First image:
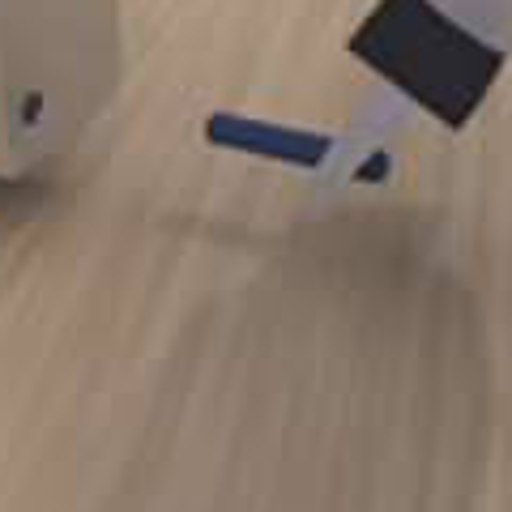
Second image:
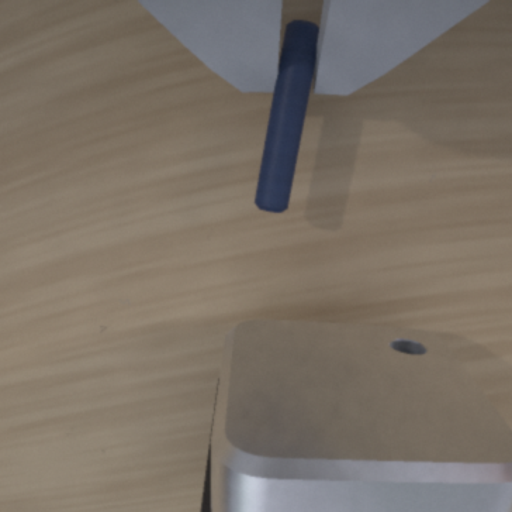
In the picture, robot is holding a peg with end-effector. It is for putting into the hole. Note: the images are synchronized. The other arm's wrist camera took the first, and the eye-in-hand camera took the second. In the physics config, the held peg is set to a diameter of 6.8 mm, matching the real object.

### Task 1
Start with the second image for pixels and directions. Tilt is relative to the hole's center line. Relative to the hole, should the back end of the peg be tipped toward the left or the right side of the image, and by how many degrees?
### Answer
Toward the left side, 7 degrees

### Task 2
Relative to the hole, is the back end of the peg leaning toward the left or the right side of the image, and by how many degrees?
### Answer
Toward the right side, 7 degrees

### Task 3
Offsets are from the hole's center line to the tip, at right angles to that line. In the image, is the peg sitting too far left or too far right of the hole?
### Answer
Left

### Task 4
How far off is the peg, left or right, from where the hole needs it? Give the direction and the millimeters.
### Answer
30 mm left

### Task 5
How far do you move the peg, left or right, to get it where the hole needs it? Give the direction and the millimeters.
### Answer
30 mm right

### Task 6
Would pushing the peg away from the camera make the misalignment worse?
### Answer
Yes

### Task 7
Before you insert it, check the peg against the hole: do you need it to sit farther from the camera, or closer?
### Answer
Closer
